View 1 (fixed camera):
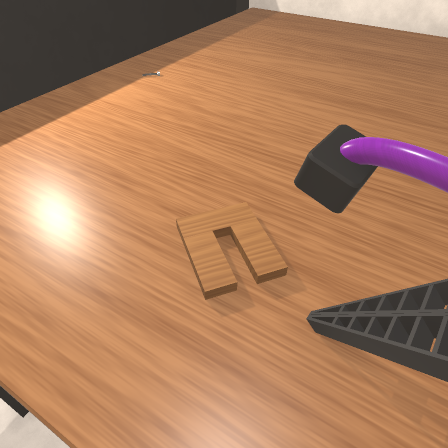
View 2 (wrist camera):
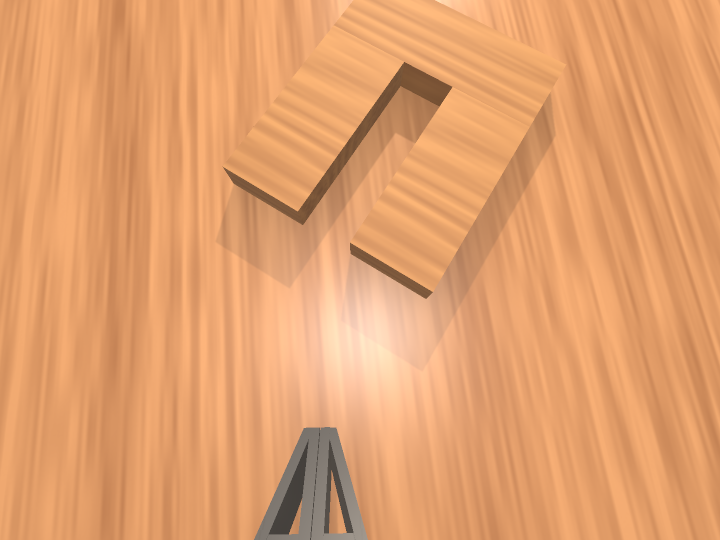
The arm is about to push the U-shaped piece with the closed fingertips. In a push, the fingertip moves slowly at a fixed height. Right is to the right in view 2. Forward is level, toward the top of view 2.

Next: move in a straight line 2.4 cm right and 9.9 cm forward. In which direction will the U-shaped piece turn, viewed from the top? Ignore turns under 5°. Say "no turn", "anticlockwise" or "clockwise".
no turn

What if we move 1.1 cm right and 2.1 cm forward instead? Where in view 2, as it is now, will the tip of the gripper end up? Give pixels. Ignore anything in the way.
(359, 366)

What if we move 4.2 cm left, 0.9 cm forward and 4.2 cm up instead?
(68, 432)
